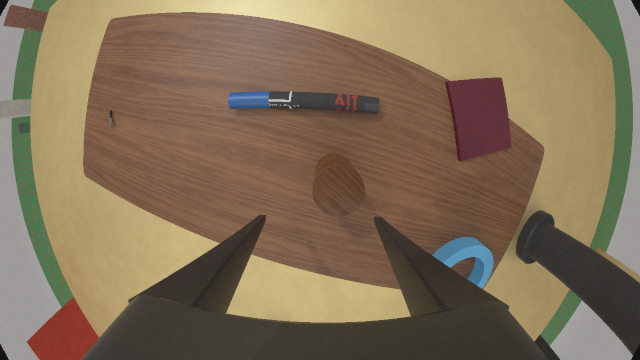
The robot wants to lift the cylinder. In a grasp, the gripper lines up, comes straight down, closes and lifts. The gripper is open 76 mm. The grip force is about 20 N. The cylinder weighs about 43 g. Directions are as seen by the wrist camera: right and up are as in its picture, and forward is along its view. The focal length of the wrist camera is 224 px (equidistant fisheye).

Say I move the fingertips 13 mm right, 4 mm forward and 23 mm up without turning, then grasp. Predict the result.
It's held firmly, and lifts cleanly.

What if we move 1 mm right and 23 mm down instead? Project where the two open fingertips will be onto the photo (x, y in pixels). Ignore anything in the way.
(268, 247) and (373, 249)

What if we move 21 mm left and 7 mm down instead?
(239, 225) and (345, 229)

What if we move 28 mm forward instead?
(274, 211) and (366, 213)
